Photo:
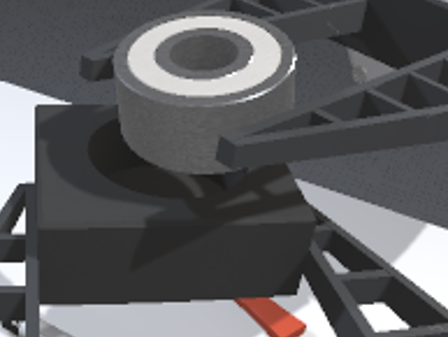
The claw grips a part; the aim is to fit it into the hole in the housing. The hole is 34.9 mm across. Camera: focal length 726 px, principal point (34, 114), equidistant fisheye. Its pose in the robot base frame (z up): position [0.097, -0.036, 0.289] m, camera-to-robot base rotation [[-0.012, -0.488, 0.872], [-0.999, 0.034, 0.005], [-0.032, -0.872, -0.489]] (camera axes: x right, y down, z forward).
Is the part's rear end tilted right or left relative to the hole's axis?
left
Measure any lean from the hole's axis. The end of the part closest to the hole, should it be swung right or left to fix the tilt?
It should be swung left.
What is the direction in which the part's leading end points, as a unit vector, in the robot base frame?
[0.09, -0.13, -0.99]
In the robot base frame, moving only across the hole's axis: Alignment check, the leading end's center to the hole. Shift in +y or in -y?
+y
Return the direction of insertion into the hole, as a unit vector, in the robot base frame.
[-0.01, 0.03, -1.00]
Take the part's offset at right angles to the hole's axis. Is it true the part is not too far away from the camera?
Yes
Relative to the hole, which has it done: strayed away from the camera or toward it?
toward
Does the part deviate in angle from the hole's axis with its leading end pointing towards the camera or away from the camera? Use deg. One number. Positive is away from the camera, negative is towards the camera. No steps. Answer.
8
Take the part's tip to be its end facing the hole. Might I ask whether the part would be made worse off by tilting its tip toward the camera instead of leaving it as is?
No
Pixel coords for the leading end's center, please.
(206, 117)
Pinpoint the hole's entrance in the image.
(168, 151)
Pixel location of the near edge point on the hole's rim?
(161, 197)
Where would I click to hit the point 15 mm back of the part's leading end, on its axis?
(204, 52)
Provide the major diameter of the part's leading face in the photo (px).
172 px
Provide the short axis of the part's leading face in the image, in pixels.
102 px
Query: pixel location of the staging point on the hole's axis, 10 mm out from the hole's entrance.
(173, 110)
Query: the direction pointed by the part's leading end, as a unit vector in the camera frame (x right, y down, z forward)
[0.16, 0.81, 0.56]
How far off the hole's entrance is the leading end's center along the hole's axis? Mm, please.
12 mm
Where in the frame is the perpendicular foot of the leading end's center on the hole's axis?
(173, 101)
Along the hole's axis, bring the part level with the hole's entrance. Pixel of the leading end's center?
(199, 168)
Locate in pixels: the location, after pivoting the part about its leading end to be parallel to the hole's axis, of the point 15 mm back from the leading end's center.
(215, 48)
